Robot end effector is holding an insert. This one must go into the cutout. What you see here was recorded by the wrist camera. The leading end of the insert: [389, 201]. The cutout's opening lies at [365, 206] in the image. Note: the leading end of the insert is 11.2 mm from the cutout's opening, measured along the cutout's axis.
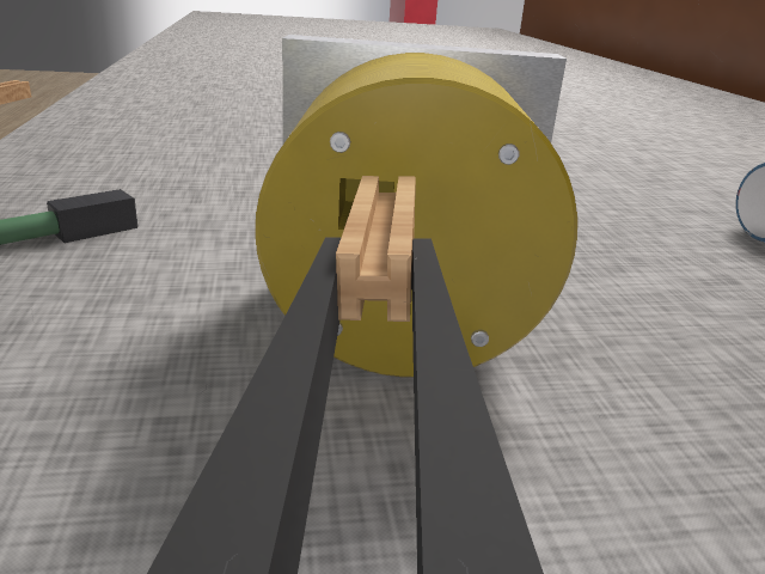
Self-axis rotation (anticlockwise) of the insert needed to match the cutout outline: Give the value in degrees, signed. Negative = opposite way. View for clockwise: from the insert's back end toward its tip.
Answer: -4

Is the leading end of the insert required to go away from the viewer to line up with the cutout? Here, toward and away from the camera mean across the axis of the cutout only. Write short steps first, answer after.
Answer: Tip at [389, 201], cutout at [365, 206]
Gap along the axis ≈ 11.2 mm
Pushed straight in, it lands at [390, 183]
Its miss has a component of 24.8 px toward the viewer
Scale that way ≈ 4.47 px/mm
Offset = 24.8 / 4.47 = 5.5 mm
So: yes

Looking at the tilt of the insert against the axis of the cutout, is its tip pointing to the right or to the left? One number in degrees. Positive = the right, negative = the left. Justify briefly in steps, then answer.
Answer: Tip at [389, 201]
30 mm back along its center line: [378, 259]
If it were straight, that would be at [385, 264]
The difference has a component of 6.9 px to the left
At about 6.49 px/mm, that's 6.9 / 6.49 = 1.1 mm
Its back end leans asin(1.1 / 30) = 2° that way, so its tip points to the right
So: 2

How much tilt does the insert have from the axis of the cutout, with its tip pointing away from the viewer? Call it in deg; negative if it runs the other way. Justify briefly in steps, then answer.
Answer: Tip at [389, 201]
30 mm back along its center line: [378, 259]
If it were straight, that would be at [385, 264]
The difference has a component of 3.5 px toward the viewer
At about 5.93 px/mm, that's 3.5 / 5.93 = 0.6 mm
Its back end leans asin(0.6 / 30) = 1° that way, so its tip points away from the viewer
So: 1

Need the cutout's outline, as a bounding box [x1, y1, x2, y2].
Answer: [338, 178, 394, 232]

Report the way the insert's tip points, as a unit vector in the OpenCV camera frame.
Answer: [0.06, -0.42, 0.90]

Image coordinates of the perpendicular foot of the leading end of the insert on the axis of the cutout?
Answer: [362, 224]
